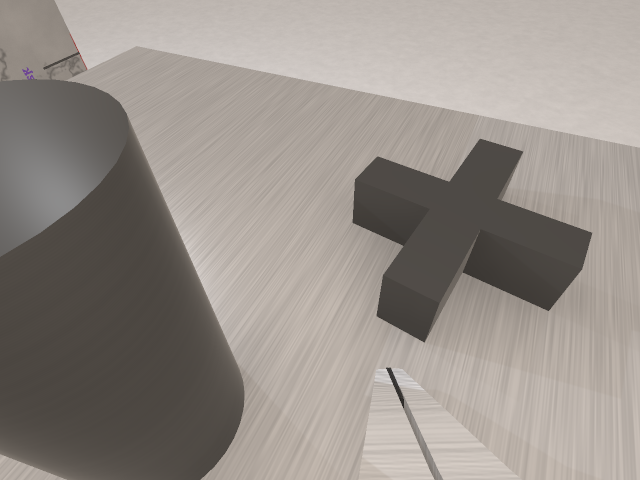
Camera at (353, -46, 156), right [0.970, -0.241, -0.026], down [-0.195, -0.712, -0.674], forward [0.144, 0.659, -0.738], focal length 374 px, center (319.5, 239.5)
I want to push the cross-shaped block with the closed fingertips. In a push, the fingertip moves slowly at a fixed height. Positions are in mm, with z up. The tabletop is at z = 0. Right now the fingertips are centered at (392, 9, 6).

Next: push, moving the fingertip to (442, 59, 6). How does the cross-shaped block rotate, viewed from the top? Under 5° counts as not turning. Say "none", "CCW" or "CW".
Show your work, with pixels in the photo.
The push goes from (388, 374) to (445, 258).
In the photo, it goes mostly up.
The center of mass is at (455, 227). Projected to the push's height, it's at (451, 240).
The push's line passes through the center of mass.
Pushing up, through the center of mass, slides it with almost no turn.
Answer: none

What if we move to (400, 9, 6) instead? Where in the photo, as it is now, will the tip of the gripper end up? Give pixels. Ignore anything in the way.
(408, 369)
